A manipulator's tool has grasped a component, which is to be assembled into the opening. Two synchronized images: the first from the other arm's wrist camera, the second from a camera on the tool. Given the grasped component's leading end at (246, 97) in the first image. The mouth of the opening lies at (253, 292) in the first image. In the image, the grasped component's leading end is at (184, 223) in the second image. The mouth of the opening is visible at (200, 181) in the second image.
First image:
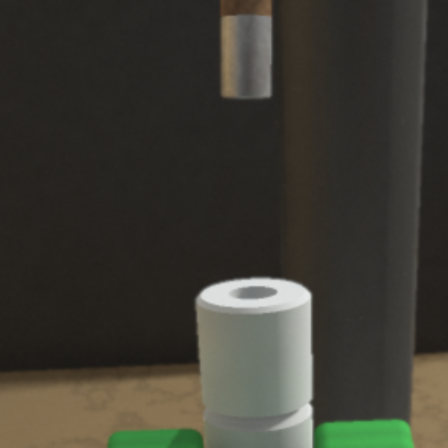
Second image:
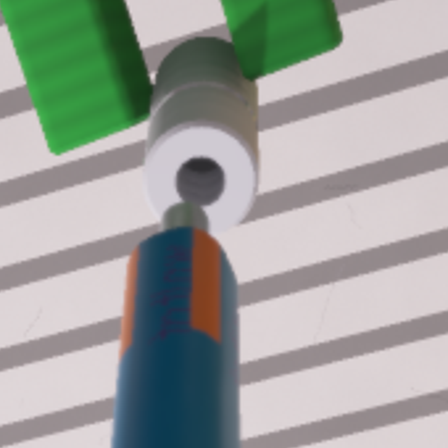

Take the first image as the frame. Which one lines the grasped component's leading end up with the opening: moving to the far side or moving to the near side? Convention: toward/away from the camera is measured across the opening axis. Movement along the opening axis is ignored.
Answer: far side

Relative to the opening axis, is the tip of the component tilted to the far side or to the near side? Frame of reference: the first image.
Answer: near side

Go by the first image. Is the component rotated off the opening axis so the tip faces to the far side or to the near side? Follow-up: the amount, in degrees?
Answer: 8° to the near side
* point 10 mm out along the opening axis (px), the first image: (248, 162)
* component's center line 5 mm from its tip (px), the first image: (246, 20)
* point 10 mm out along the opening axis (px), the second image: (197, 229)
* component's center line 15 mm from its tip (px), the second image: (180, 337)
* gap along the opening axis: 1.5 cm
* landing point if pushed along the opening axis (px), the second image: (189, 153)
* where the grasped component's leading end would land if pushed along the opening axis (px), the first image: (253, 300)
